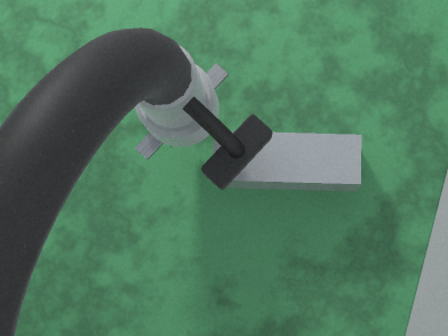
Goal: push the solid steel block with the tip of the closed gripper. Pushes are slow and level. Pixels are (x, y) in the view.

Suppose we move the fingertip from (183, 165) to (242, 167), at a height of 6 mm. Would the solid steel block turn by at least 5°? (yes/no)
no
